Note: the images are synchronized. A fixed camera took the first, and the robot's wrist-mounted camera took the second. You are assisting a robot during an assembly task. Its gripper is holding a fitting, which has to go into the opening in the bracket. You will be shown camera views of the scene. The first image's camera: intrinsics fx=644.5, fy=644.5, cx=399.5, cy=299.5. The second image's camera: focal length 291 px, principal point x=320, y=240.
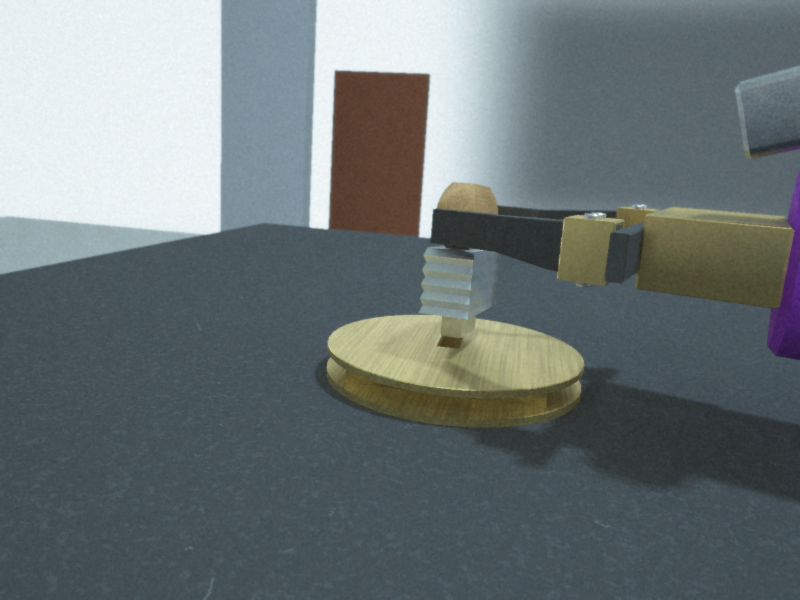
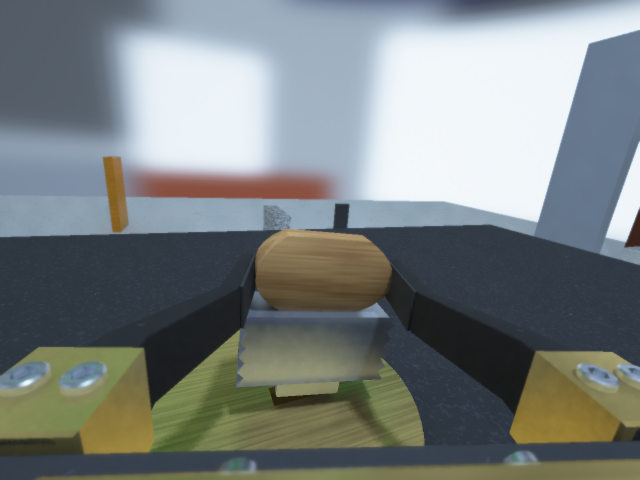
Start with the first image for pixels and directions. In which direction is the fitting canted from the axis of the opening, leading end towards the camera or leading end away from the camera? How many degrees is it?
Towards, 4.4 deg

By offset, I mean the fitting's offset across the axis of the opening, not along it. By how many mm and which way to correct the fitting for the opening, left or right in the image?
3.0 mm left

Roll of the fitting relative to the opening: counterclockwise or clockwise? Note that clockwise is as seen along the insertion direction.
Clockwise

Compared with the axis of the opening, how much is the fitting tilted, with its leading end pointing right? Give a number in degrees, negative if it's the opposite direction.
-0.6

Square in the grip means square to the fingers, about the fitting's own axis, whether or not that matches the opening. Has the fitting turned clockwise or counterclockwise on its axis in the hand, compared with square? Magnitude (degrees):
Counterclockwise, 8.8 deg

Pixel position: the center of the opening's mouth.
x=450, y=339

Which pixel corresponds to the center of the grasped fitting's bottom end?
x=458, y=332

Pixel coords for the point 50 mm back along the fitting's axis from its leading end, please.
x=468, y=224

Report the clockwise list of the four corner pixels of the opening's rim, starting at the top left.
x=443, y=331, x=464, y=333, x=458, y=348, x=436, y=346

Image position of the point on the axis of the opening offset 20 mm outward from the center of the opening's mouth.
x=454, y=297

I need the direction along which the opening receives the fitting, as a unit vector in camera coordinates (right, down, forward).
[-0.06, 0.97, 0.21]

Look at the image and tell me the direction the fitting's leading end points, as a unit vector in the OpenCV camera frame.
[-0.08, 0.99, 0.14]

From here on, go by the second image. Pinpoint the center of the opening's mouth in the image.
x=301, y=389

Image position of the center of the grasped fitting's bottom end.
x=305, y=386

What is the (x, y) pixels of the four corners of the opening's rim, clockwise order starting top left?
x=268, y=388, x=324, y=374, x=333, y=390, x=274, y=406

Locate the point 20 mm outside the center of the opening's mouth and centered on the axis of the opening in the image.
x=303, y=350

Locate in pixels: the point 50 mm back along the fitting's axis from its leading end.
x=321, y=279

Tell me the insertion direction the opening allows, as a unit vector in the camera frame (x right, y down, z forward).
[-0.07, 0.96, 0.28]

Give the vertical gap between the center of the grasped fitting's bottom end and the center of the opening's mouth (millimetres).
3.7 mm

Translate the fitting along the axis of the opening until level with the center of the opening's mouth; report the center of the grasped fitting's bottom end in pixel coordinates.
x=304, y=393

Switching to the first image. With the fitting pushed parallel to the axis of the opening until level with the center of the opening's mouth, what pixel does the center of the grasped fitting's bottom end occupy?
x=457, y=340

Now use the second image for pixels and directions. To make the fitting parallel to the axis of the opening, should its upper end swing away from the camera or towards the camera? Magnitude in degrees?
Towards, 1.5 deg

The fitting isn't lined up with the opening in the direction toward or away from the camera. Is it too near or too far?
Too near
